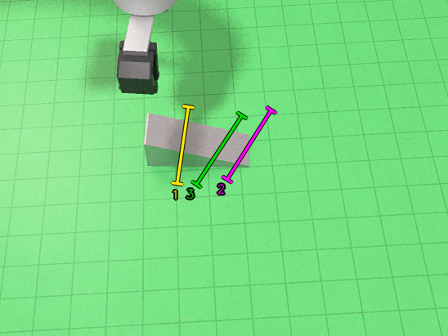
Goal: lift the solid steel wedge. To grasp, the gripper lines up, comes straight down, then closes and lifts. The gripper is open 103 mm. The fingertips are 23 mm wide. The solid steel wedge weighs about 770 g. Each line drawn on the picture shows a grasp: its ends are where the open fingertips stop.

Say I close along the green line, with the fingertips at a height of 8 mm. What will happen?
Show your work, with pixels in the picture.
Open fingertips: (196, 184) and (242, 115)
Way in: clear.
The fingers overlap it by 13 mm from their tips.
They meet a corner or a slope.
That's too steep for friction to hold.
Answer: It slips out of the fingers as they lift.
